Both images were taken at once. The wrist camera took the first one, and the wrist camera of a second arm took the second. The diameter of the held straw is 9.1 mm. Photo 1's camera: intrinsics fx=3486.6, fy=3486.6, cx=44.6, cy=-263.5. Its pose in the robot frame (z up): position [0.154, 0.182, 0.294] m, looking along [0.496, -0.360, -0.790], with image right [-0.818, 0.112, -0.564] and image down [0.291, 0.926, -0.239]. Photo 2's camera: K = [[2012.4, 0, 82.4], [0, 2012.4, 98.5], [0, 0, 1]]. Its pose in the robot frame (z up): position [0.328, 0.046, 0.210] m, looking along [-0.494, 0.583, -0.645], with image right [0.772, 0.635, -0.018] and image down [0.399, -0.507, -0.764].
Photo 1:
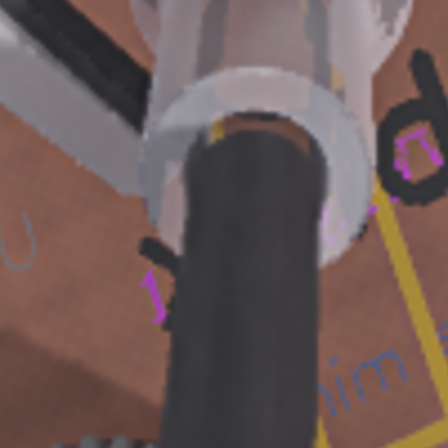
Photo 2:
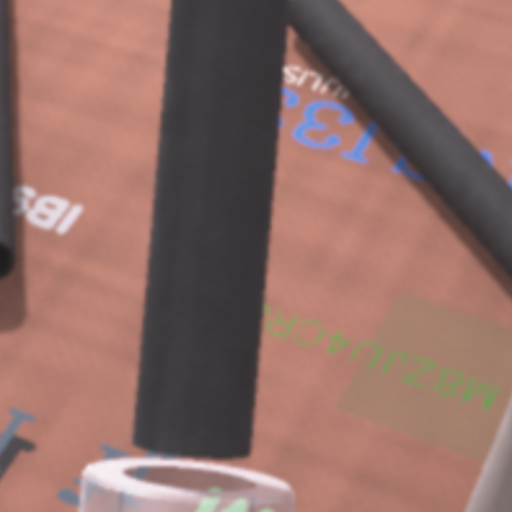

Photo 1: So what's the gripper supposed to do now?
It's lined up and straight, so slide it straight in.
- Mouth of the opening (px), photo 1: [255, 179]
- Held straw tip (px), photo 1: [255, 192]
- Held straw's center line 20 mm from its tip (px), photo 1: [246, 312]
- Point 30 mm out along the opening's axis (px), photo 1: [243, 365]
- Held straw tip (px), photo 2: [191, 448]
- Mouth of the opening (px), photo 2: [188, 477]
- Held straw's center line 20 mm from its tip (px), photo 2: [214, 185]
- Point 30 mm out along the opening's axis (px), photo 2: [223, 83]
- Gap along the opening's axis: 0.002 m
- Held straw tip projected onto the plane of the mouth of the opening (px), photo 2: [188, 477]
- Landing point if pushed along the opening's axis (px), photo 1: [255, 179]
